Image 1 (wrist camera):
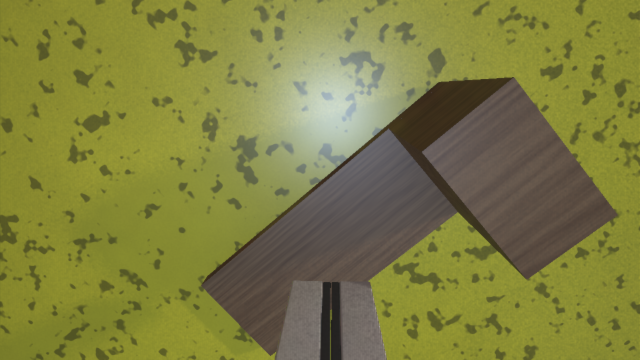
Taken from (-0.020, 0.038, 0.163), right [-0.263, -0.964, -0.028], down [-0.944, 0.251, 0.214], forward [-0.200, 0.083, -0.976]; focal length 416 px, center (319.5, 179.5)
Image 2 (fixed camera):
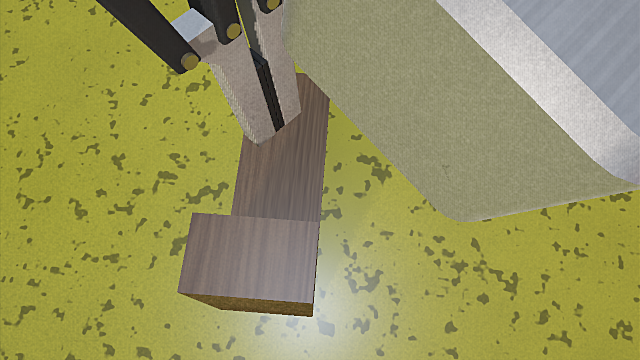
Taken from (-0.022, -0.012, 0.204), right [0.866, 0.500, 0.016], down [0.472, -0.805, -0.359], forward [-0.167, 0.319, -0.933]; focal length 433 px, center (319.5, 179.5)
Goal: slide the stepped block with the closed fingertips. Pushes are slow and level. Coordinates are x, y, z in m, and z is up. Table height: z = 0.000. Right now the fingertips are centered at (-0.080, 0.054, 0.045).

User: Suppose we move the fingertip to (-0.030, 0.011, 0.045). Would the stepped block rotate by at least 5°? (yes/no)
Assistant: yes

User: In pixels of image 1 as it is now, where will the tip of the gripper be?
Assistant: (435, 98)

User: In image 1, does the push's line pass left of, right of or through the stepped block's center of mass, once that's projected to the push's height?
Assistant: Left of it

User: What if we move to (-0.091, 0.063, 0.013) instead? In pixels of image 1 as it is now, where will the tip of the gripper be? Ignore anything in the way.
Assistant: (317, 284)
